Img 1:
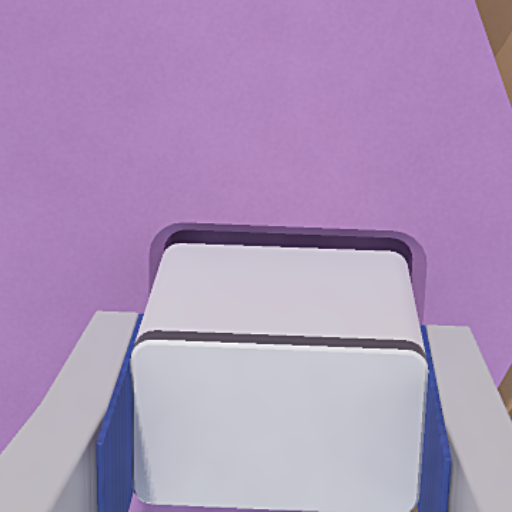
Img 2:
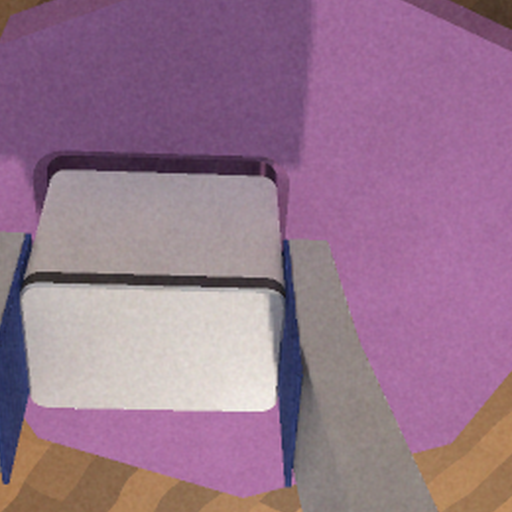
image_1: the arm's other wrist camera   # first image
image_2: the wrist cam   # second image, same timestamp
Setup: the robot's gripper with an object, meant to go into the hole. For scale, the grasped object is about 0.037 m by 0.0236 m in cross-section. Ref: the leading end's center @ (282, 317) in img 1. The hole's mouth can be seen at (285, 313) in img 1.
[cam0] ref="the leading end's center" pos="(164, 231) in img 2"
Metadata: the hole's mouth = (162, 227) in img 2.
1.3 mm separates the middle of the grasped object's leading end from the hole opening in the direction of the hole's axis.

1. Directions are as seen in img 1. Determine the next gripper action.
It's lined up and straight, so guide it straight in.
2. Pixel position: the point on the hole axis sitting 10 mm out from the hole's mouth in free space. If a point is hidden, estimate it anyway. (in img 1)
(283, 345)
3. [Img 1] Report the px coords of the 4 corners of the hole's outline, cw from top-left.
(162, 233), (415, 243), (405, 390), (162, 380)
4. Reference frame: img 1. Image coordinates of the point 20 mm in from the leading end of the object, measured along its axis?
(279, 385)
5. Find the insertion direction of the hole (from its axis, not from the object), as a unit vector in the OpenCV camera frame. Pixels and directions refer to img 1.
[0.04, -0.26, 0.97]
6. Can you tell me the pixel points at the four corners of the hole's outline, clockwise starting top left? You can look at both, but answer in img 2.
(43, 160), (278, 167), (269, 287), (53, 282)
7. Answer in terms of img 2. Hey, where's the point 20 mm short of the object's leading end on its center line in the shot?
(157, 305)
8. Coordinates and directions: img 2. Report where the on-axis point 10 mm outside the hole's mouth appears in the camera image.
(159, 261)
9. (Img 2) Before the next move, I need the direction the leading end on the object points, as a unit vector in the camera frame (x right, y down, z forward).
[-0.03, -0.58, 0.81]
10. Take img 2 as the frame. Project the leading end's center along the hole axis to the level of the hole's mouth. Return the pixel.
(164, 227)
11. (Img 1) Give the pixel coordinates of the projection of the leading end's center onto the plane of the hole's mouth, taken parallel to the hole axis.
(283, 313)
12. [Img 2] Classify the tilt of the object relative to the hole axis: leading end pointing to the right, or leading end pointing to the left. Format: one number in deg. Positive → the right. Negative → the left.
0.3
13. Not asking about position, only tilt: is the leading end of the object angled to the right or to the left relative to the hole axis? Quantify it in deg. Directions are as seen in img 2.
Right, 0.3 degrees
